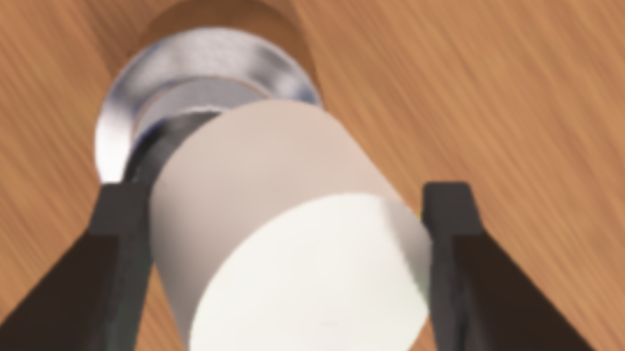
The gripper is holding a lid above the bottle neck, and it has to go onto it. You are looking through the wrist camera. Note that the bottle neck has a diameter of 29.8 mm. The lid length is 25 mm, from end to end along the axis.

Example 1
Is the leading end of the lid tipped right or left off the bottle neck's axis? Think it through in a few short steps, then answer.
Leading end at (256, 200)
20 mm back along its center line: (306, 288)
If it were straight, that would be at (256, 262)
The difference has a component of 52.2 px right
At about 7.33 px/mm, that's 52.2 / 7.33 = 7.1 mm
Its tail end leans asin(7.1 / 20) = 21° that way, so its leading end points left
=> Left

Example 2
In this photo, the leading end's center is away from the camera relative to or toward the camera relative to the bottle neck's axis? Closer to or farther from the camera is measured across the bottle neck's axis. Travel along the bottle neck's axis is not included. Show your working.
Leading end at (256, 200), bottle neck at (205, 195)
Gap along the axis ≈ 7.5 mm
Pushed straight on, it lands at (256, 181)
Its miss has a component of 16.7 px toward the camera
Scale that way ≈ 5.92 px/mm
Offset = 16.7 / 5.92 = 2.8 mm
=> Toward

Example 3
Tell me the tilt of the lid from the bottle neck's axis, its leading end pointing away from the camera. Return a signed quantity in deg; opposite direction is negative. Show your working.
Leading end at (256, 200)
20 mm back along its center line: (306, 288)
If it were straight, that would be at (256, 262)
The difference has a component of 29.7 px away from the camera
At about 7.24 px/mm, that's 29.7 / 7.24 = 4.1 mm
Its tail end leans asin(4.1 / 20) = 12° that way, so its leading end points toward the camera
=> -12

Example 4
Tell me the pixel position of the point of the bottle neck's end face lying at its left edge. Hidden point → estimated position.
(119, 190)

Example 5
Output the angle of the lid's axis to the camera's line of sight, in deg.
41°

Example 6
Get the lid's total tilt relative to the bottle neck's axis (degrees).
24°
